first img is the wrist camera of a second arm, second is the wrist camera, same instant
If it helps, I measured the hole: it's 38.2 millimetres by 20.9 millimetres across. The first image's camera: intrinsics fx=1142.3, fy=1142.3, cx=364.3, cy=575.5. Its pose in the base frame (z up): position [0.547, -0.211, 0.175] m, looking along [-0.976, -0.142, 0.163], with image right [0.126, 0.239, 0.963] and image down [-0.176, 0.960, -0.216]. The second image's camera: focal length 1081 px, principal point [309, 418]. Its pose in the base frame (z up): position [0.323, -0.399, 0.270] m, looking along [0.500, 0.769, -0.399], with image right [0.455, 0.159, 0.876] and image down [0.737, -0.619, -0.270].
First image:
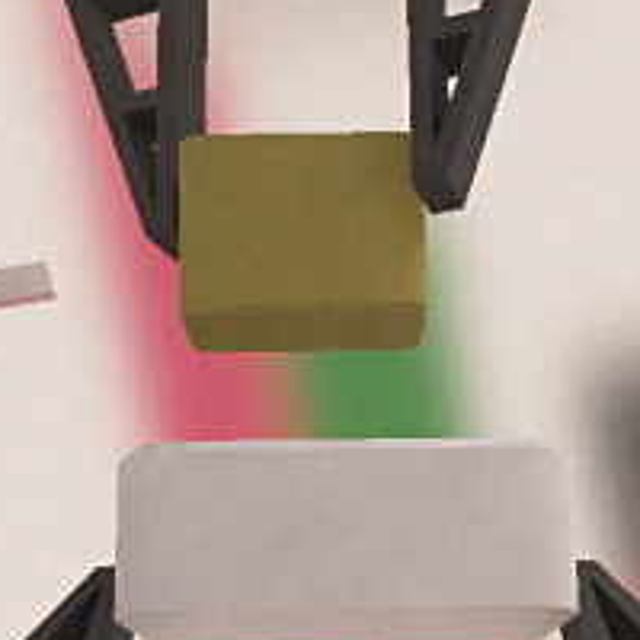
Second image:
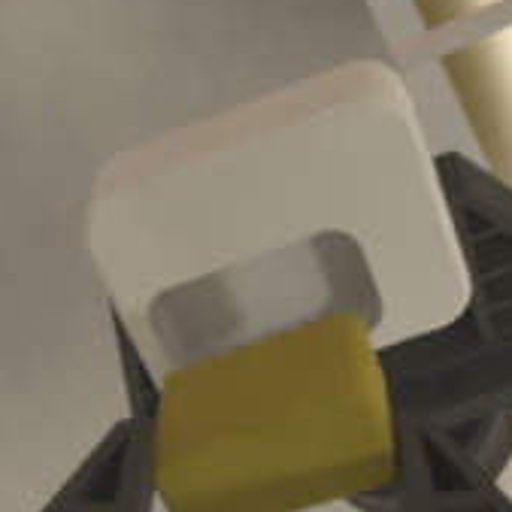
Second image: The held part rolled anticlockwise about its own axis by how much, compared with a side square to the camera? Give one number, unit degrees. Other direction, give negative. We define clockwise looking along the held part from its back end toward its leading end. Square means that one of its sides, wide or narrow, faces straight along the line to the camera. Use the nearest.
+20.9
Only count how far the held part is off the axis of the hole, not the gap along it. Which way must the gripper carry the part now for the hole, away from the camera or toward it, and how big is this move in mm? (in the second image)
Toward the camera, 2.2 mm.
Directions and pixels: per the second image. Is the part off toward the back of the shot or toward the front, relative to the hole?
Toward the back
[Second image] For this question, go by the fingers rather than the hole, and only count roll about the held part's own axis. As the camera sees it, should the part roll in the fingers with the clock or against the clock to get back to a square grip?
with the clock
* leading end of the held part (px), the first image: [305, 332]
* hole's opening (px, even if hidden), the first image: [305, 468]
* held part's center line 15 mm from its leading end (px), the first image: [303, 229]
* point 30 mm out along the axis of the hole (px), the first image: [304, 259]
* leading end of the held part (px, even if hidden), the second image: [273, 380]
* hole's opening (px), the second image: [265, 313]
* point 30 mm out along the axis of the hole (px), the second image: [267, 408]
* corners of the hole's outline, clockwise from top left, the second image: [136, 299], [351, 220], [391, 327], [187, 398]
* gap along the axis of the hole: 18.3 mm
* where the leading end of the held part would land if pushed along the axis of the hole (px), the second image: [272, 325]
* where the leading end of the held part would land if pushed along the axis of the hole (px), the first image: [306, 463]
